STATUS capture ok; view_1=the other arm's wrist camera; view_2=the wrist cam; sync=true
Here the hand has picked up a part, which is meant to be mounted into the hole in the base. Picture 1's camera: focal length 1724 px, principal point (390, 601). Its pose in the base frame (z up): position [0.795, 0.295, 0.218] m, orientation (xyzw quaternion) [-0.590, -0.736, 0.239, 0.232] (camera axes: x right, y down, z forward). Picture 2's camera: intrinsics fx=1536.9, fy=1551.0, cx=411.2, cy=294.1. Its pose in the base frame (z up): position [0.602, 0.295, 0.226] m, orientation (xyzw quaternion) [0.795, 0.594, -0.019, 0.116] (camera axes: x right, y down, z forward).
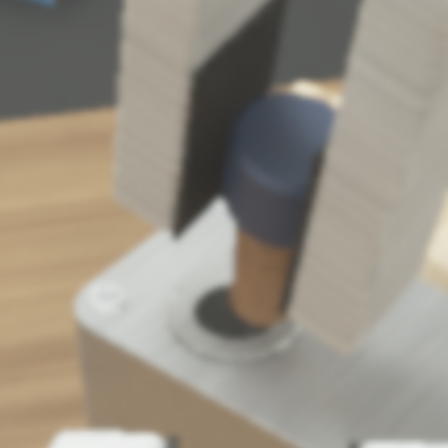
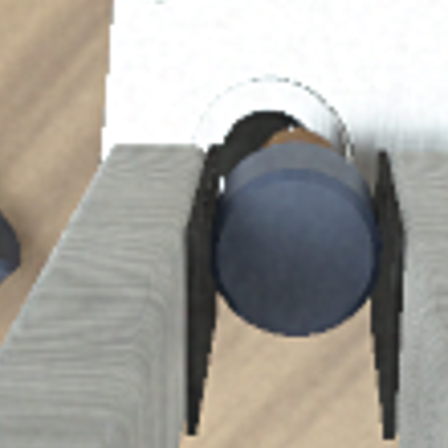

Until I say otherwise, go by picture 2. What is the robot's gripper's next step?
Tilt the part's rear end 13 deg left and 9 deg toward the top of the picture, pivoting on its tip. Move the part 4.9 mm left. Then slide it straight in.

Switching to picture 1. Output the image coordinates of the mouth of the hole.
(235, 311)

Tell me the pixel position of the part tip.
(263, 298)

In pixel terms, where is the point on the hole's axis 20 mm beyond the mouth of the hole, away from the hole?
(234, 206)

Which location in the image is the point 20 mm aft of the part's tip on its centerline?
(280, 217)

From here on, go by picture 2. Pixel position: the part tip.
(297, 167)

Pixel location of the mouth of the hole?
(269, 162)

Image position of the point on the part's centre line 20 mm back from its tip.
(296, 211)

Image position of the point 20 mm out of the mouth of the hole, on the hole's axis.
(223, 176)

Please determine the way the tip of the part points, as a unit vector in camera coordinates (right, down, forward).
[-0.06, -0.31, 0.95]

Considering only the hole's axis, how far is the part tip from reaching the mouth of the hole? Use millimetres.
5.1 mm

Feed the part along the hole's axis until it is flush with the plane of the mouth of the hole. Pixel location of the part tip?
(307, 164)

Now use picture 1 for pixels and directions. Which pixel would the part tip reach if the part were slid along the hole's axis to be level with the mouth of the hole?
(262, 323)

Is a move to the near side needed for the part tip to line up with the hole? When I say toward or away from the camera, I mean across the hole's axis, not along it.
No
